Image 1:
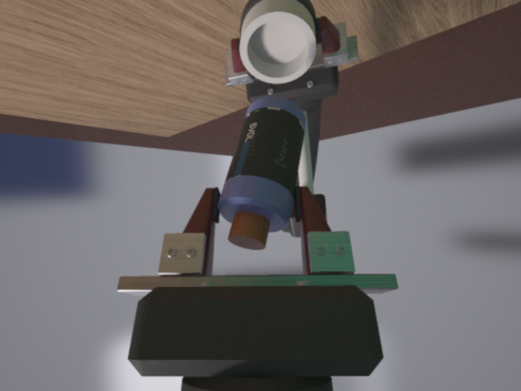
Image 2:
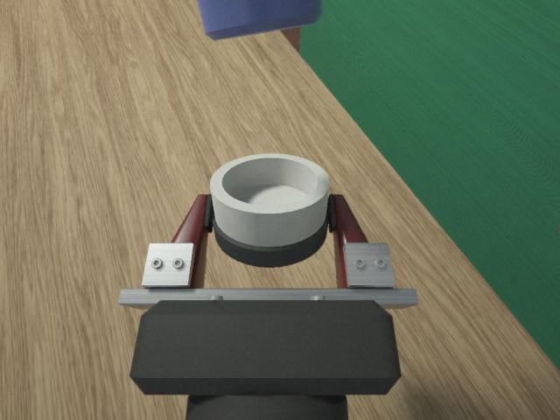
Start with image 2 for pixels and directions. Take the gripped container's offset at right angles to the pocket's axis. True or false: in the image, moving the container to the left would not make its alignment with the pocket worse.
False

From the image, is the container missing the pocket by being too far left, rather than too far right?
Yes

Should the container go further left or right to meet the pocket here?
right

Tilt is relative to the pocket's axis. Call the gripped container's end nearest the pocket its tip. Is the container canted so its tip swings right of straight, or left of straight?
Right

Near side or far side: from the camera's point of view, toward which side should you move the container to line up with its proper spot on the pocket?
Far side

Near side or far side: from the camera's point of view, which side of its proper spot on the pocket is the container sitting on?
Near side

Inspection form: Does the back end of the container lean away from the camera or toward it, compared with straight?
The back end leans 4.6° away from the camera.
